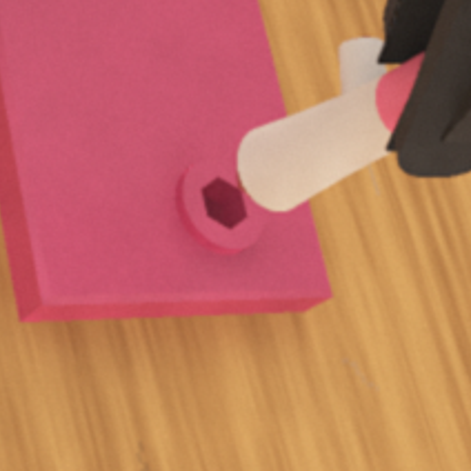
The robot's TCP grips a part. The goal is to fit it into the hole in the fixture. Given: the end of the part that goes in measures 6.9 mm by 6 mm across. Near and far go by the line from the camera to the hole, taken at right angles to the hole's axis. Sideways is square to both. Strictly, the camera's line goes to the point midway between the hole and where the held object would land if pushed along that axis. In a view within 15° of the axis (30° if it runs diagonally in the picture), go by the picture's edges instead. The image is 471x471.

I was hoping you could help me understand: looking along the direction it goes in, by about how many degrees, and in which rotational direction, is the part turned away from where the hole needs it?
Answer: 7° clockwise

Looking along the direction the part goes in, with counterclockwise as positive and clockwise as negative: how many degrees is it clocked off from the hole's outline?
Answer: -7°

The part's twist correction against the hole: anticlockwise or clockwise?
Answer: The twist correction is anticlockwise.

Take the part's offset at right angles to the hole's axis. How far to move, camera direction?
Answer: 4.2 mm away from the camera.

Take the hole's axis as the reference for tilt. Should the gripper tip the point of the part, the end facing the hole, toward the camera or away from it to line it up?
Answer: Toward the camera

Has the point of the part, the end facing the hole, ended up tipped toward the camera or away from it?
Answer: Away from it

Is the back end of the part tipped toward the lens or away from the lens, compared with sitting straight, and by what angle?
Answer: Toward the lens, 5°

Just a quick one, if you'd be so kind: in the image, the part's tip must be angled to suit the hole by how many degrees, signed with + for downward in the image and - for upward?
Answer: +6°

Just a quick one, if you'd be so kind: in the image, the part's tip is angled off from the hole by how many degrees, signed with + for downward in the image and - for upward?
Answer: -6°
